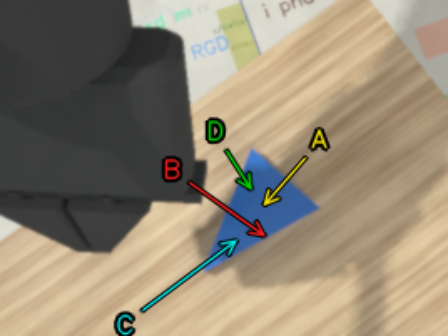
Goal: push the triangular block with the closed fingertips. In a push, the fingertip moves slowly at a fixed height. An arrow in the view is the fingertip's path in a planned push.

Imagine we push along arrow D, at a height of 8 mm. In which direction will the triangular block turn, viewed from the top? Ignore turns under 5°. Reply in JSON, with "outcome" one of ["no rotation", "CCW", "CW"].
{"outcome": "CW"}
